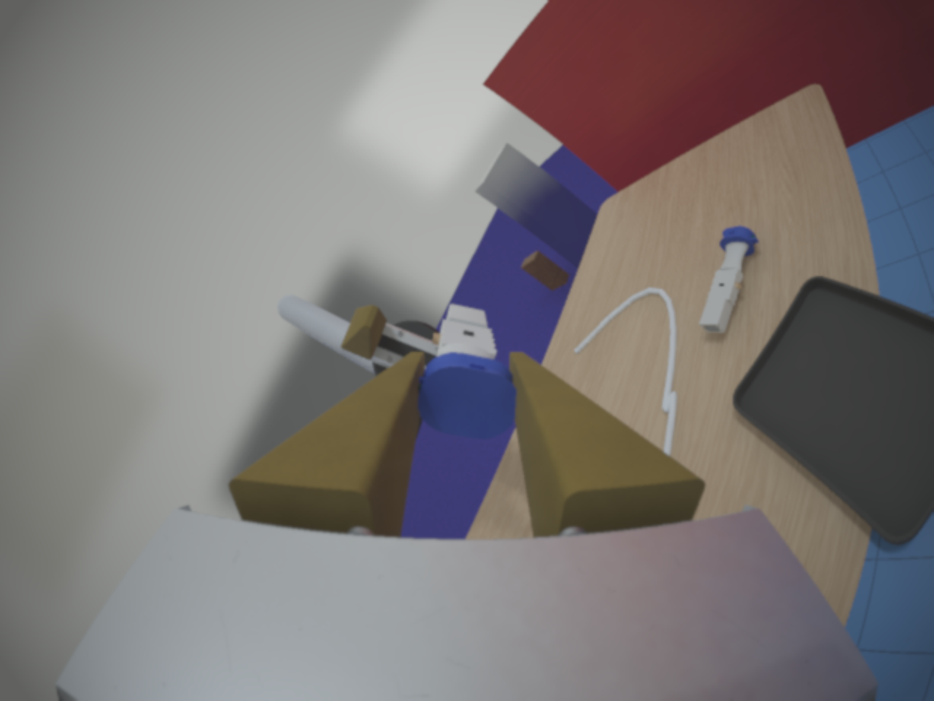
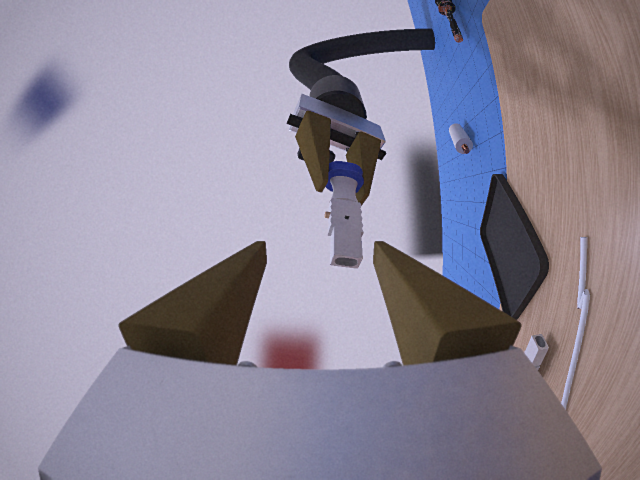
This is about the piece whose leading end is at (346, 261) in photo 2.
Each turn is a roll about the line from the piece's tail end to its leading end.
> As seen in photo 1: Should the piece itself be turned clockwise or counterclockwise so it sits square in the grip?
counterclockwise
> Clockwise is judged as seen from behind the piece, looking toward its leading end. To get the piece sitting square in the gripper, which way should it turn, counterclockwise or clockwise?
counterclockwise
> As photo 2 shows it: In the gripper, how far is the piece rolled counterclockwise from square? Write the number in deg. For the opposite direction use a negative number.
13
